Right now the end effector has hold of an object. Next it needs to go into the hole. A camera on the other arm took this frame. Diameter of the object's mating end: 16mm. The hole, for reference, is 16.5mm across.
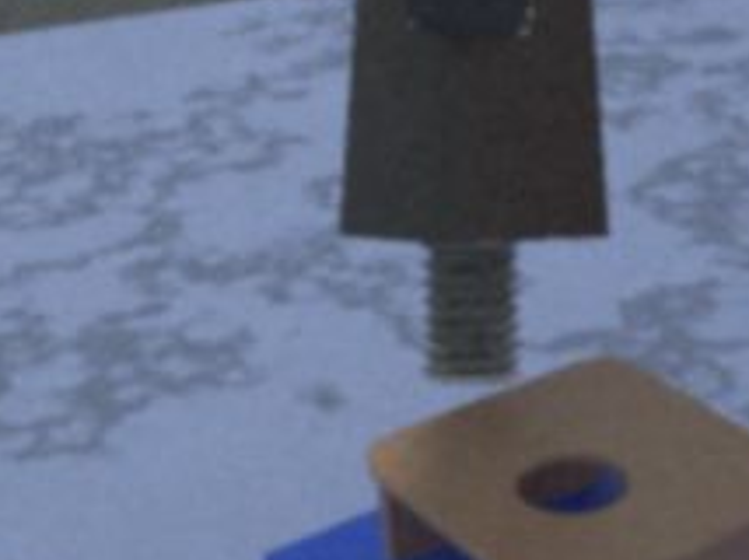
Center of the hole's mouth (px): [571, 481]
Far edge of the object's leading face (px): [471, 371]
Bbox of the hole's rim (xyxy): [514, 451, 628, 512]
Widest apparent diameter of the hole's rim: 114 px
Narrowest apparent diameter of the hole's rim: 61 px
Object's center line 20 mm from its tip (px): [471, 243]
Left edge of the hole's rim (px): [514, 483]
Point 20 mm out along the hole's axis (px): [571, 355]
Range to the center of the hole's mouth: 21.9 cm
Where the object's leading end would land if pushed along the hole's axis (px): [472, 406]
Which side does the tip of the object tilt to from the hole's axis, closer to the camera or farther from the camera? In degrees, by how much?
19.9° closer
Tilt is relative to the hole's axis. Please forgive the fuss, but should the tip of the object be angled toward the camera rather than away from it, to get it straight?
No
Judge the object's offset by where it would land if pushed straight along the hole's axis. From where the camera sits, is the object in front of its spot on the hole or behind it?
behind
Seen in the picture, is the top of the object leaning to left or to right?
right
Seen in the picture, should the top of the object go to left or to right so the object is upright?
left
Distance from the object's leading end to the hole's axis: 27.1 mm
